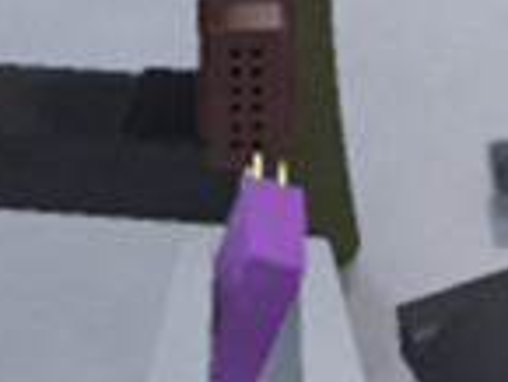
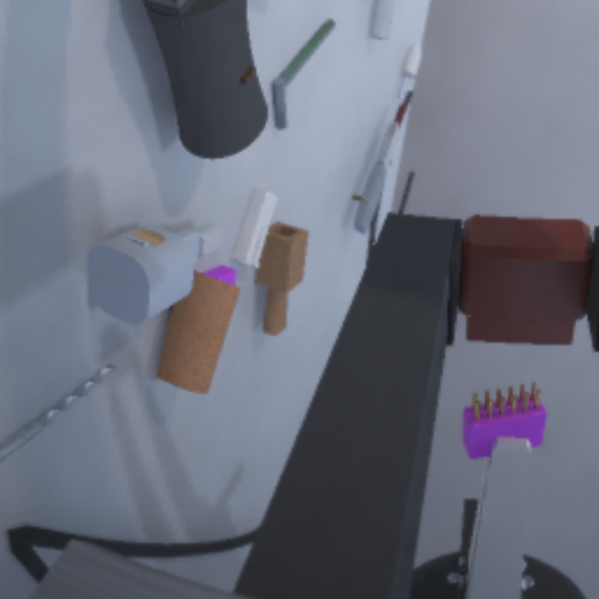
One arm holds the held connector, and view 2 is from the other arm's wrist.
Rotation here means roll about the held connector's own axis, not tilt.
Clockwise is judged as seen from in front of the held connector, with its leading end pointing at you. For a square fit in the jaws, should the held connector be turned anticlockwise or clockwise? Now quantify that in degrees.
19 degrees clockwise
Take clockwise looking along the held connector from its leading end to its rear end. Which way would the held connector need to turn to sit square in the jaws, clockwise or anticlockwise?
clockwise
